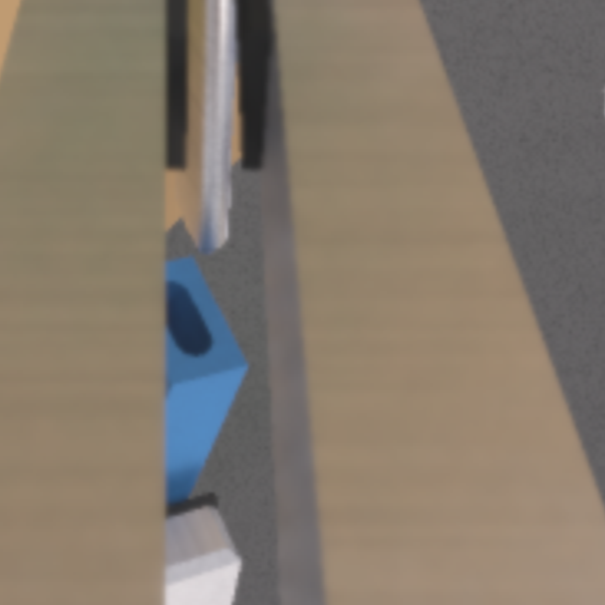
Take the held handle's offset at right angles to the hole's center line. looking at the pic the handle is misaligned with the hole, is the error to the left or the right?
to the left

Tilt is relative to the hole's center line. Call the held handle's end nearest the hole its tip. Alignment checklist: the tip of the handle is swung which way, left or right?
right

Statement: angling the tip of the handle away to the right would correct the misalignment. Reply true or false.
false

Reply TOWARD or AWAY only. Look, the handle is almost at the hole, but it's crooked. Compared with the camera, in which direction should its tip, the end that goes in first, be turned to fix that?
TOWARD

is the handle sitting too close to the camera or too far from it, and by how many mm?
too far from the camera, 0.7 mm
